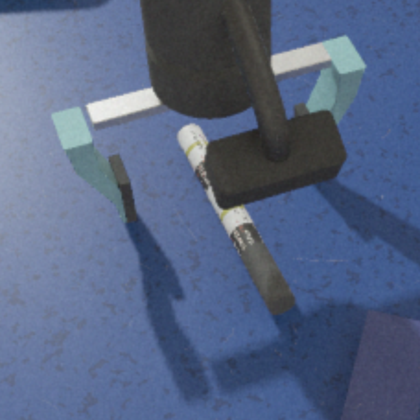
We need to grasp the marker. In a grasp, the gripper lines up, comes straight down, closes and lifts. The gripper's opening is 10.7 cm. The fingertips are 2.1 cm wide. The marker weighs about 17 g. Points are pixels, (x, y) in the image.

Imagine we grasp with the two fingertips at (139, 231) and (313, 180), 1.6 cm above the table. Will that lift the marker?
No.
